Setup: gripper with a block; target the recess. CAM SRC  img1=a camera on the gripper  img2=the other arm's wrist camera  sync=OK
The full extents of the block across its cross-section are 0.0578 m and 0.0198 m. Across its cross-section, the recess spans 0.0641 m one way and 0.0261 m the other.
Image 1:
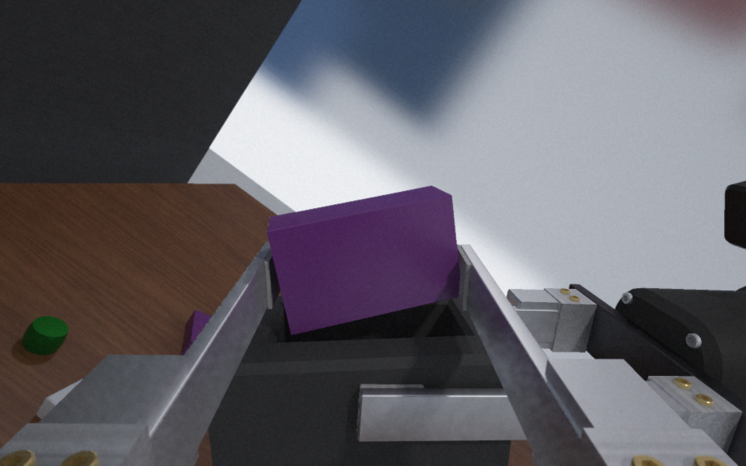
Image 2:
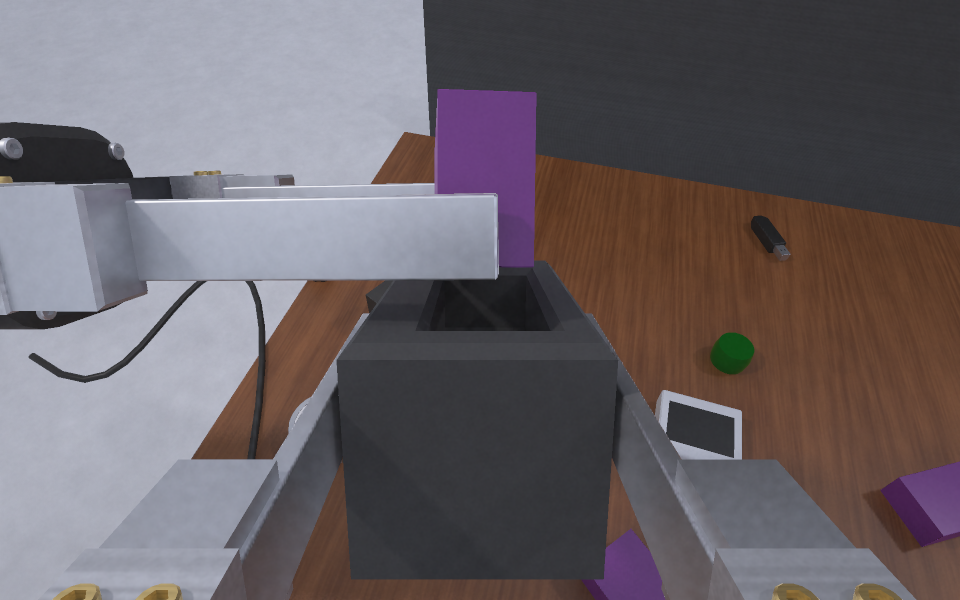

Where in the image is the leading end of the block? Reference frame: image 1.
[373, 303]
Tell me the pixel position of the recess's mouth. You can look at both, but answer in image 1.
[369, 317]
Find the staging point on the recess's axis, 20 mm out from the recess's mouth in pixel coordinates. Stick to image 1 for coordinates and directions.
[370, 265]
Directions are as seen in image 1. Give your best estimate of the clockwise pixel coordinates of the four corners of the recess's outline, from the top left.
[283, 304], [447, 299], [467, 332], [275, 339]
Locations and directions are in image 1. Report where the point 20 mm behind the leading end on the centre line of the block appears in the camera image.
[364, 249]
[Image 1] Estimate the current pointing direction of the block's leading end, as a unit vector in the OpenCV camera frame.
[0.16, 0.95, 0.29]
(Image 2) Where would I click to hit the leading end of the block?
[474, 265]
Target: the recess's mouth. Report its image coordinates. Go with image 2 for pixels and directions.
[487, 292]
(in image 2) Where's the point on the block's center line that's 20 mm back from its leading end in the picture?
[474, 186]
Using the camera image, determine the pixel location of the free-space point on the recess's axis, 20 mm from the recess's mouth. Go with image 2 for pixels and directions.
[487, 215]
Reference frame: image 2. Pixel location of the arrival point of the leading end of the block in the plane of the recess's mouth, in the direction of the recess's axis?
[474, 293]
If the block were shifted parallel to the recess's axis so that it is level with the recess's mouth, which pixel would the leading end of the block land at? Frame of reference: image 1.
[373, 321]
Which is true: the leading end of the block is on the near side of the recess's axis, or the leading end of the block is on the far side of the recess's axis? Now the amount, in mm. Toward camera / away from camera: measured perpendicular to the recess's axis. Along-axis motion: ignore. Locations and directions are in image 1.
Near side, 3 mm
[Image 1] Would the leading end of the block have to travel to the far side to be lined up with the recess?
Yes
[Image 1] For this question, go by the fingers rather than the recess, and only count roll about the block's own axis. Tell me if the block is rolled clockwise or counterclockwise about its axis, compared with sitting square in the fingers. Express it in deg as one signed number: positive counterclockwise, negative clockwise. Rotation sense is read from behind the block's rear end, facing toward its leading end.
10.0
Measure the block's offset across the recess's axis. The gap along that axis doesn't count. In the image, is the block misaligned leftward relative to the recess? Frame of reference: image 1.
No
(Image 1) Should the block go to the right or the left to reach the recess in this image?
The left
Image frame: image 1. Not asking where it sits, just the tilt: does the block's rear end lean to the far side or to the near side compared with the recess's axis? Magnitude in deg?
Near side, 0.5°
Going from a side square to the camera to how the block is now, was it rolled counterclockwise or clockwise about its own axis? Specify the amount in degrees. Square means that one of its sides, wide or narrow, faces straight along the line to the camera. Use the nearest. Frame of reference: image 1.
Counterclockwise, 6.2°
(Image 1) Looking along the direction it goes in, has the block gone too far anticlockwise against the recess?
Yes
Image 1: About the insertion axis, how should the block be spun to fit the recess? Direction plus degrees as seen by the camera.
CW 5.0°
